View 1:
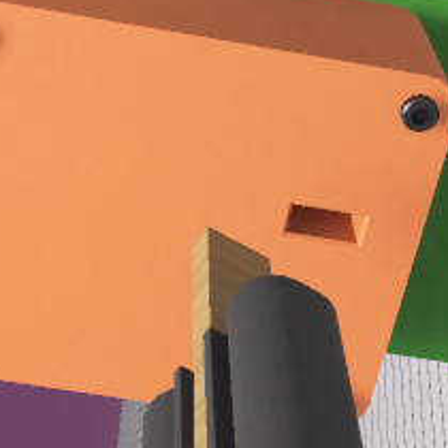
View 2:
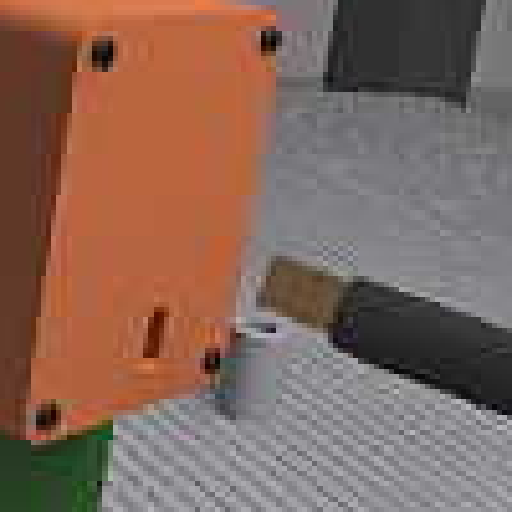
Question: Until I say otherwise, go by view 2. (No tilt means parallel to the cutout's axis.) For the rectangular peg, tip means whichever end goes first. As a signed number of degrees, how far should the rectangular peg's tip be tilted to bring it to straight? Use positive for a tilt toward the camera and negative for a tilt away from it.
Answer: +3°
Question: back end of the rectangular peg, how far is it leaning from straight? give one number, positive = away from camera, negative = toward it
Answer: -3°
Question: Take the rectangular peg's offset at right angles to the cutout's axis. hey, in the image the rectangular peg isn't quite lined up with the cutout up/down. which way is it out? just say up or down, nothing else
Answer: up
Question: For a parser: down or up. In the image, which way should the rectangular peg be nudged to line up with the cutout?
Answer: down
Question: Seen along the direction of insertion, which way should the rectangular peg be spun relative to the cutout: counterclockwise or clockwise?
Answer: It should be spun counterclockwise.
